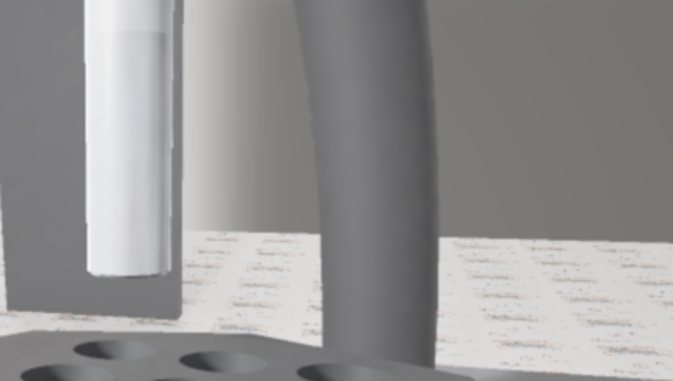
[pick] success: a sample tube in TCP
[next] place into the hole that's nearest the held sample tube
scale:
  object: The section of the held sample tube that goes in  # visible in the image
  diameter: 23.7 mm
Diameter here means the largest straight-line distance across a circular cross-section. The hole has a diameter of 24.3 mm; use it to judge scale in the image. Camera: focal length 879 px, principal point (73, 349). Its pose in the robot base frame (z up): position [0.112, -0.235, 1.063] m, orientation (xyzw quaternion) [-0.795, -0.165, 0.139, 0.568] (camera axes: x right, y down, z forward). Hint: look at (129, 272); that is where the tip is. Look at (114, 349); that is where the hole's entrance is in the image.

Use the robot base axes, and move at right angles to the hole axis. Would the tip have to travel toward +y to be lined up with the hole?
no

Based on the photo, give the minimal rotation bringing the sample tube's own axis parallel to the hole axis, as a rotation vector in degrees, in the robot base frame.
[0, 1, 0]

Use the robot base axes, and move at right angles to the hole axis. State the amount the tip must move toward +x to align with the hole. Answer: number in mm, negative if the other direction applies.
-3.1

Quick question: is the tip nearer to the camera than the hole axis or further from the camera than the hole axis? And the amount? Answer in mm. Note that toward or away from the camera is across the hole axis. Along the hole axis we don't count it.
further, 1.4 mm

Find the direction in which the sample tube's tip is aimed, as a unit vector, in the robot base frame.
[0.02, -0.09, -1.00]

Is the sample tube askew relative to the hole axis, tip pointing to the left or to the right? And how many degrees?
right, 1 degree

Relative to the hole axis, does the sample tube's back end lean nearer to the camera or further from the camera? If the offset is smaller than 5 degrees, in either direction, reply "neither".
neither

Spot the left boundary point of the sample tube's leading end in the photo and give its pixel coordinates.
(92, 273)

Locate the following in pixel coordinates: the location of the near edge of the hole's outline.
(113, 359)

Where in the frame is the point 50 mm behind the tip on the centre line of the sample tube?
(129, 92)

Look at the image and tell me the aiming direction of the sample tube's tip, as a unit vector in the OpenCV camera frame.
[0.01, 0.97, 0.23]

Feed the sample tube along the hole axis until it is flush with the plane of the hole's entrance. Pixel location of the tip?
(127, 348)

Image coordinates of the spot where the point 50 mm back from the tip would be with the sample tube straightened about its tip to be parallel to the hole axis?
(132, 92)

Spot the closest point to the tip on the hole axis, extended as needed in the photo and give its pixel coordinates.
(115, 273)

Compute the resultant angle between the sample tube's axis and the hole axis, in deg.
1 degree
